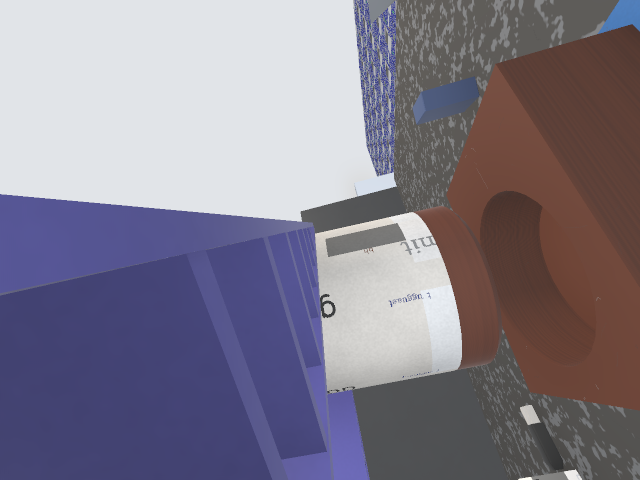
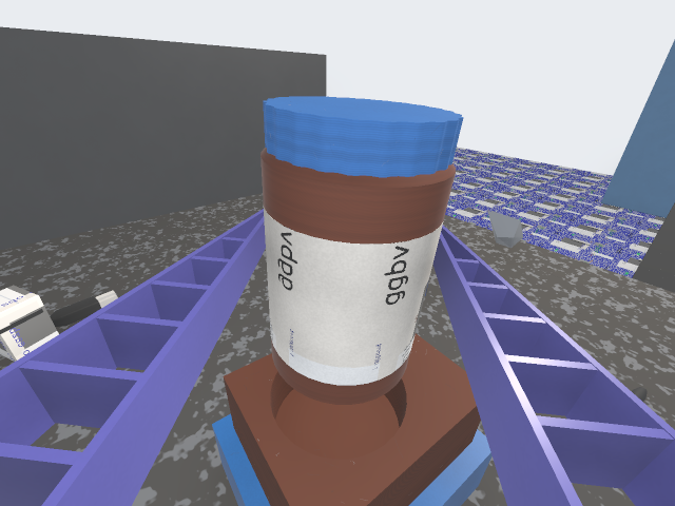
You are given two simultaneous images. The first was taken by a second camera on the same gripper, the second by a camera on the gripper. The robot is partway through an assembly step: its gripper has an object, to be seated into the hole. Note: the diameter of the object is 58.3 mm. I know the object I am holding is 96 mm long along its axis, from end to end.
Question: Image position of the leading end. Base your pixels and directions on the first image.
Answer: (460, 280)
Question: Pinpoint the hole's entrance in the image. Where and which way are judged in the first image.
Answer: (522, 275)
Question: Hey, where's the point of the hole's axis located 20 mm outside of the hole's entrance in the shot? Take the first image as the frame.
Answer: (464, 288)
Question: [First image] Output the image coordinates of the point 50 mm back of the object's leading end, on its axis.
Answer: (330, 307)
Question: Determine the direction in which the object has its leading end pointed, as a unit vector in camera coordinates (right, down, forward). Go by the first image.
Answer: [0.97, -0.22, -0.07]
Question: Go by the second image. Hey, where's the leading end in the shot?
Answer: (339, 346)
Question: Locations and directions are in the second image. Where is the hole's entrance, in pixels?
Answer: (338, 388)
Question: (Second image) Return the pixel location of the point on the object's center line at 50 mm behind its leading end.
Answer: (349, 246)
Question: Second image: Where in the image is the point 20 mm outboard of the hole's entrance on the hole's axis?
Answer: (340, 356)
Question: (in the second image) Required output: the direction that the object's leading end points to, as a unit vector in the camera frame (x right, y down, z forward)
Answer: [-0.06, 0.86, 0.50]
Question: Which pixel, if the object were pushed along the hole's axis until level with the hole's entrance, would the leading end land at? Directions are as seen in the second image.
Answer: (338, 376)
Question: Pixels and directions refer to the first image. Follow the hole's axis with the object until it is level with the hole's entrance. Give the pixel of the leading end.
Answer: (511, 269)
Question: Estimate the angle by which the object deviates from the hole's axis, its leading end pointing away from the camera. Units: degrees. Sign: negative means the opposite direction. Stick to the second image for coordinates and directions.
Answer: 1
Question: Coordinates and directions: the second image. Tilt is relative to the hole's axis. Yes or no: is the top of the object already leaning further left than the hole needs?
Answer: no
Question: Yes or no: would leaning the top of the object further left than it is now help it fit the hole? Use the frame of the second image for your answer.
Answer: yes
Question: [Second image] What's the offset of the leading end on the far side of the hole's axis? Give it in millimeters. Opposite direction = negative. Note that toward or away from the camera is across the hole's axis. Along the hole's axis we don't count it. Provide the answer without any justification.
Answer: 6.7
